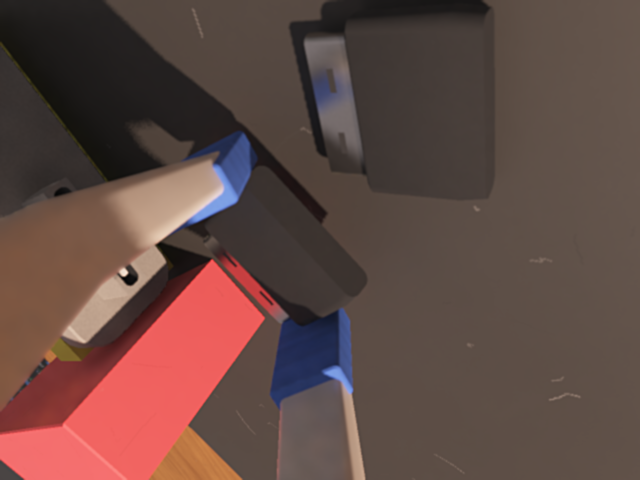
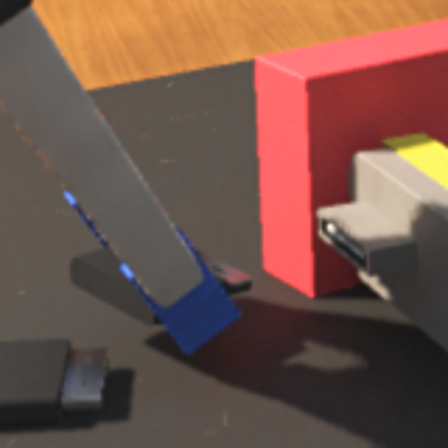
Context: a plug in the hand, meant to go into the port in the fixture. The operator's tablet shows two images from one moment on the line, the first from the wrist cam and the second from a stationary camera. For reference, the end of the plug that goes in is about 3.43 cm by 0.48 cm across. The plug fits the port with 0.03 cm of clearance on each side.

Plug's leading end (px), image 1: (246, 279)
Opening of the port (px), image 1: (98, 238)
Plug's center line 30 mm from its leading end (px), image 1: (292, 243)
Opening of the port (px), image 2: (343, 242)
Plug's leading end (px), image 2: (214, 265)
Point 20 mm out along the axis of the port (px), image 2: (278, 254)
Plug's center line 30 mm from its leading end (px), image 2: (134, 285)
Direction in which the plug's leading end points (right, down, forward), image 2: [0.68, -0.14, 0.72]
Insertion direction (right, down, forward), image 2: [0.90, -0.15, 0.42]
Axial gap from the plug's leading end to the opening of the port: 29.0 mm
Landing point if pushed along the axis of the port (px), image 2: (304, 249)
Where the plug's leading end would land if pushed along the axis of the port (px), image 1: (187, 288)
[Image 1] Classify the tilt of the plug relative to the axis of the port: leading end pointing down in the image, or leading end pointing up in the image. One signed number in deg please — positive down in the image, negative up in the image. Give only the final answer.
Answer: 15
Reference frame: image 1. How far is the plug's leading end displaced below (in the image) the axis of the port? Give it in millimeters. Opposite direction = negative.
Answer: 21.1
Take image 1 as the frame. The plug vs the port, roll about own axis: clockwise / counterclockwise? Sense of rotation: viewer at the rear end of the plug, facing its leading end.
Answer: Clockwise
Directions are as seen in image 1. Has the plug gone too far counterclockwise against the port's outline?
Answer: No
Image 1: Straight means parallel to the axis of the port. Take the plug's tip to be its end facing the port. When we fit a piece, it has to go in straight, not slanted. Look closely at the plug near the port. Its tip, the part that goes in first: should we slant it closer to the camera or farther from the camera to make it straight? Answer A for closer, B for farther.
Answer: A
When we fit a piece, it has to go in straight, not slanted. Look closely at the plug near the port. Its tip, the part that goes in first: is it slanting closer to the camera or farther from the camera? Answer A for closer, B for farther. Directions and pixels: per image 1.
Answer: B
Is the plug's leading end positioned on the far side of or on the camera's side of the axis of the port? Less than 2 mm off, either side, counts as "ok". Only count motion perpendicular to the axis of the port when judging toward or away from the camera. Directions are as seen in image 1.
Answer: Far side
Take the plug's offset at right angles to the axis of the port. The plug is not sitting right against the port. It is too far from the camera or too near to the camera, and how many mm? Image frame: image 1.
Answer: Too far from the camera, by 26.3 mm.
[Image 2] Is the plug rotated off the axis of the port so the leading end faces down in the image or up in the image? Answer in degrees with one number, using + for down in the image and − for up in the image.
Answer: -3
